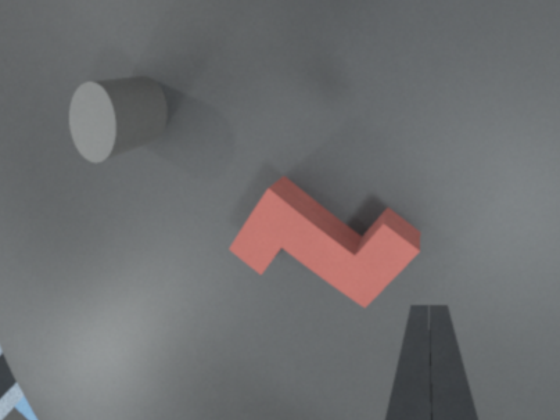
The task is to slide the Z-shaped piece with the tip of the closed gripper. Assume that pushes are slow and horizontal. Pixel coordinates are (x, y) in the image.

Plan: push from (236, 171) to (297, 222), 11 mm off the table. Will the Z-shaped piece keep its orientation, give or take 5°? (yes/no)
yes
